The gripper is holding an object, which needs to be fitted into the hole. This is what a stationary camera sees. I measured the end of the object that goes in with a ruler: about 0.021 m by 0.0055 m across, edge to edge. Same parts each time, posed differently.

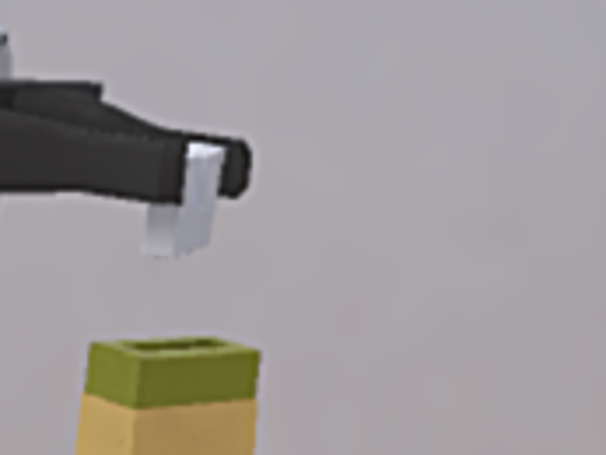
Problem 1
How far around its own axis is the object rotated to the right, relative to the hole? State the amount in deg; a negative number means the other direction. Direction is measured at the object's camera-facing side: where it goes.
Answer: +29.2
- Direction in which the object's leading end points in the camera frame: [-0.16, 0.98, 0.15]

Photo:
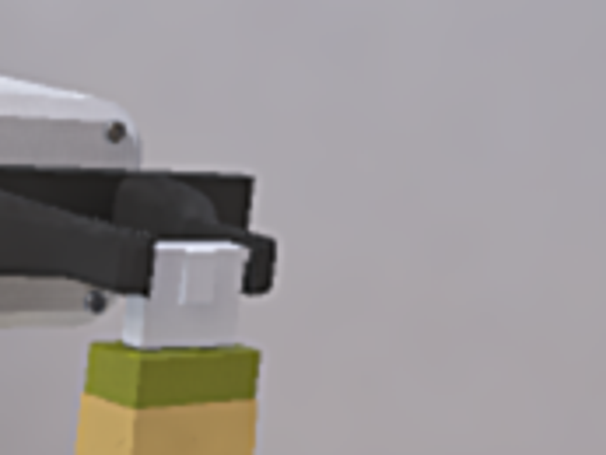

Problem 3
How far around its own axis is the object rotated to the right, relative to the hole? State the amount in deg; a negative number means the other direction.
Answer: -5.1
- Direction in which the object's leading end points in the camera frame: [-0.13, 0.98, 0.12]
